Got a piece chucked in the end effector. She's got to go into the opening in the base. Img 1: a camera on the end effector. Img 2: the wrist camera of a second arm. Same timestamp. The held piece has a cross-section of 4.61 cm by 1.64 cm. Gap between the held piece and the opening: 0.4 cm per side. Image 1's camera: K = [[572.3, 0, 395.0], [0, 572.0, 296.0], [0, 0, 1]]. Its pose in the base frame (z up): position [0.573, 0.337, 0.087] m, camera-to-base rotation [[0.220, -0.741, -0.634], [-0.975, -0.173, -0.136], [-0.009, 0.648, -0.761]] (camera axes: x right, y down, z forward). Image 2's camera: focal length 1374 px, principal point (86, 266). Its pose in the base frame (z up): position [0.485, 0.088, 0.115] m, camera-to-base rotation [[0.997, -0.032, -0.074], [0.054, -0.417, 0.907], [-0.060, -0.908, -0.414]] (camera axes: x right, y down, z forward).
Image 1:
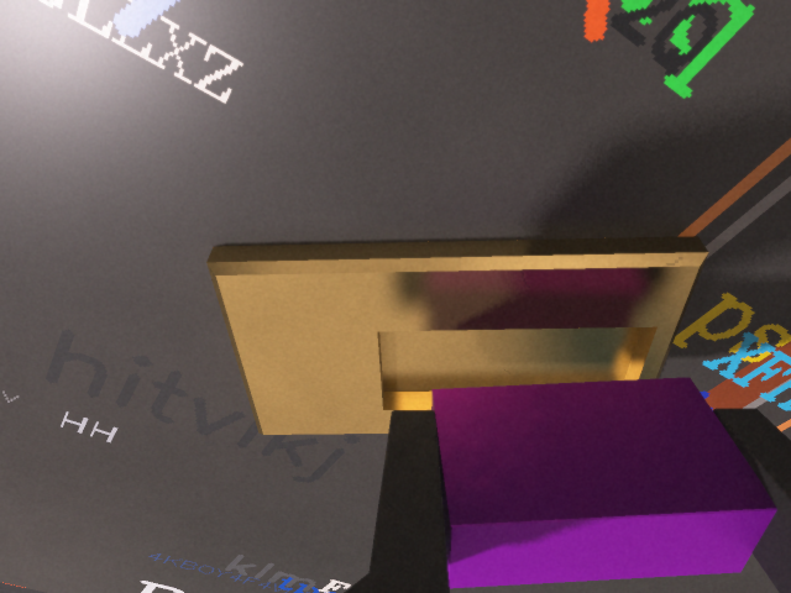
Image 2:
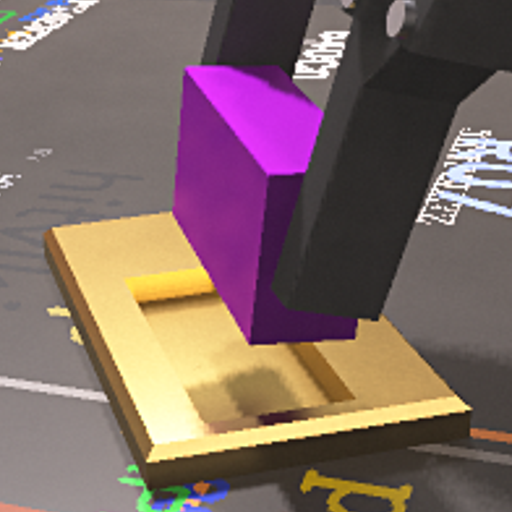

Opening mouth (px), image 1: (510, 371)
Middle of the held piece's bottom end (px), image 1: (554, 414)
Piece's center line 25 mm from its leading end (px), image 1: (600, 537)
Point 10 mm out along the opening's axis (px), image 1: (517, 410)
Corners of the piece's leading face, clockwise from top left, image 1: (431, 388), (689, 376), (666, 438), (430, 450)
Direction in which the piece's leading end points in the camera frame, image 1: [-0.04, -0.57, 0.82]
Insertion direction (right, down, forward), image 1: [0.01, -0.65, 0.76]
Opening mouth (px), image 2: (228, 333)
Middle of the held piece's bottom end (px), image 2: (256, 272)
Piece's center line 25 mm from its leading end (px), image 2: (272, 127)
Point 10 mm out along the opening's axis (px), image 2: (227, 279)
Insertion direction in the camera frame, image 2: [0.06, 0.91, 0.41]
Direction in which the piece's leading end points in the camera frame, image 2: [-0.05, 0.89, 0.45]
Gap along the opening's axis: 14 mm
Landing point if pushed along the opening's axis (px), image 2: (256, 346)
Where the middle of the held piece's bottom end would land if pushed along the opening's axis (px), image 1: (541, 361)
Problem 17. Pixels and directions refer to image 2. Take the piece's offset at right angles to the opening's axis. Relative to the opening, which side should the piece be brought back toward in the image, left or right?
Left
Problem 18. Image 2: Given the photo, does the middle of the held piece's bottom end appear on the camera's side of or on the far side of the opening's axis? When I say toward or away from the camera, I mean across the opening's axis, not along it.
Camera's side
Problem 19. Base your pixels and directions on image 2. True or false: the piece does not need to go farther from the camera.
False
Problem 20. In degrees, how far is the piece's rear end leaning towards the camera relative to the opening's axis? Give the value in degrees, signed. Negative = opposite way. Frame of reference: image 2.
1
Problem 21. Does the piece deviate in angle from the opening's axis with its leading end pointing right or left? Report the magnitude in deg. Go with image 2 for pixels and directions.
Left, 6 degrees
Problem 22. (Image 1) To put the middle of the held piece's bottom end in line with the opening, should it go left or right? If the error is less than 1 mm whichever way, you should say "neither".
Left
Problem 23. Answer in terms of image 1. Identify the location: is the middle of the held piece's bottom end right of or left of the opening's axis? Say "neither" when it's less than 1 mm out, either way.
Right
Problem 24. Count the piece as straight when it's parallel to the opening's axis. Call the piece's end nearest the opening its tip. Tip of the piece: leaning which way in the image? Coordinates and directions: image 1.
Left
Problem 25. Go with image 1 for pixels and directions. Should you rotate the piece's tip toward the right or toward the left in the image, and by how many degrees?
Toward the right, 4°
